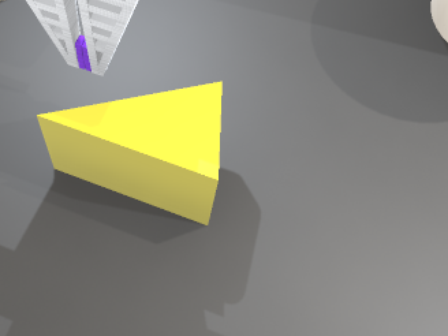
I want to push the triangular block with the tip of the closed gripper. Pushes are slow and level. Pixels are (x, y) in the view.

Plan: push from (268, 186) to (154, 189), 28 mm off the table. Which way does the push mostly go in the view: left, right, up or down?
left

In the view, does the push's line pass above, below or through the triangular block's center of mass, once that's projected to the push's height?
Below it

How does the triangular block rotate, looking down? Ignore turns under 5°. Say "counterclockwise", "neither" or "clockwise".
clockwise
